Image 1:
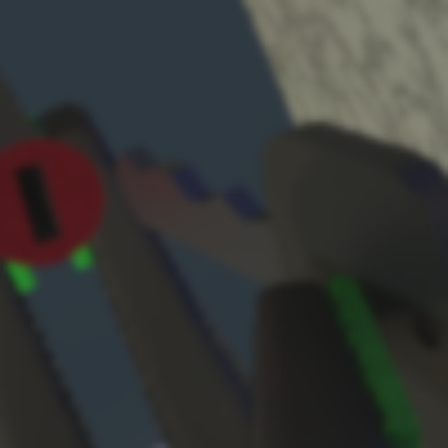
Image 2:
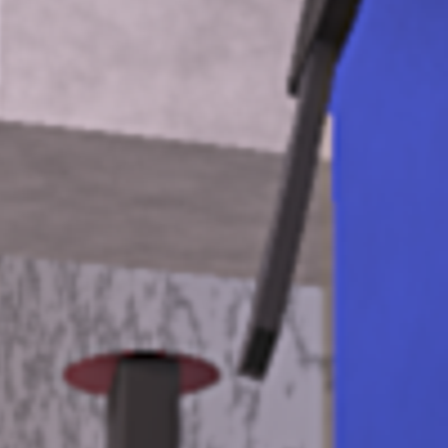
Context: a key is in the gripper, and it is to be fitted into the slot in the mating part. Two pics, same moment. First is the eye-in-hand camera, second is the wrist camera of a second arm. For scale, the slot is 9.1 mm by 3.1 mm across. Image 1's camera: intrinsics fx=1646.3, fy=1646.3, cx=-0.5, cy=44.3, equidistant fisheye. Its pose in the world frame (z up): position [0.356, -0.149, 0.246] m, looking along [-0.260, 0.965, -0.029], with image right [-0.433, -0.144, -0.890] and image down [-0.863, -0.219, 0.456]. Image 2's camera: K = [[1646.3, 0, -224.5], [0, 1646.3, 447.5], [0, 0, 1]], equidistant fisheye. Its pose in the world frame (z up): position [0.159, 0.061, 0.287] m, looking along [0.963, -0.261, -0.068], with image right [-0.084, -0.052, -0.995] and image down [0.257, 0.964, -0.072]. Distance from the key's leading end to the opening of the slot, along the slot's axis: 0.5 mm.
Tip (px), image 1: (128, 176)
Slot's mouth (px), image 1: (38, 203)
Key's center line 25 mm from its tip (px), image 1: (247, 230)
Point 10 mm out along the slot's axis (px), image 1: (54, 234)
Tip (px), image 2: (252, 374)
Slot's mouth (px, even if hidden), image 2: (142, 376)
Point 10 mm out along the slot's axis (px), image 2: (140, 272)
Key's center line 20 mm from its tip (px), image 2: (295, 181)
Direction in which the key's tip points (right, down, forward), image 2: [-0.30, 0.93, -0.23]
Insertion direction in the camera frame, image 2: [-0.06, 0.96, -0.26]
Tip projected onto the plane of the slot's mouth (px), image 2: (252, 379)
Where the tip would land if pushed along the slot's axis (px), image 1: (127, 175)
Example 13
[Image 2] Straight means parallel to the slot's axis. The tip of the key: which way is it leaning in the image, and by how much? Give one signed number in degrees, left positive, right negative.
14°
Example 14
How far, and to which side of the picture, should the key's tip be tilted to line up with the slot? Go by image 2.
14° to the right
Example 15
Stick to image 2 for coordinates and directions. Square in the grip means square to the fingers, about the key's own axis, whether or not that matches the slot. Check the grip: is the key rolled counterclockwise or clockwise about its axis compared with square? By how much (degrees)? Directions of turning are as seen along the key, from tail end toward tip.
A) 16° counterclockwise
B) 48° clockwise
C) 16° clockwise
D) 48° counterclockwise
A
